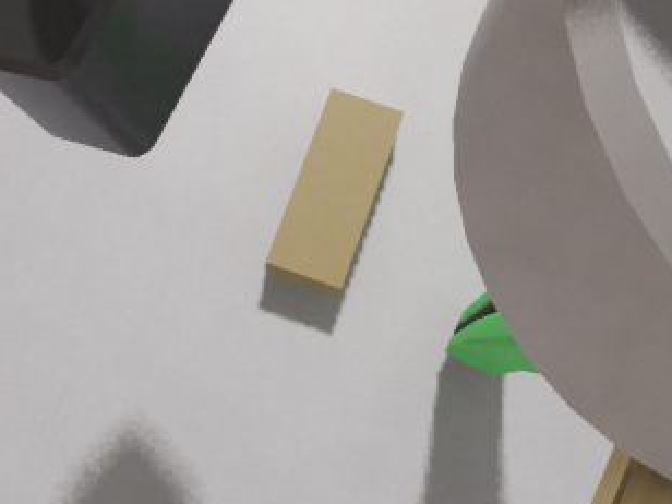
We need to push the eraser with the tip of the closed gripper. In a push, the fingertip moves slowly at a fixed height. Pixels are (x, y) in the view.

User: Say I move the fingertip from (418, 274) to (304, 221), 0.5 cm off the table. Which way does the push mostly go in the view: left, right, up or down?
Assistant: left

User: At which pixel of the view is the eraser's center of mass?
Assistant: (334, 193)

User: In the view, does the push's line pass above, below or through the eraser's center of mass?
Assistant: Below it

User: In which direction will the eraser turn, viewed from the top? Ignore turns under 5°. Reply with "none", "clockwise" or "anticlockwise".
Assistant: clockwise
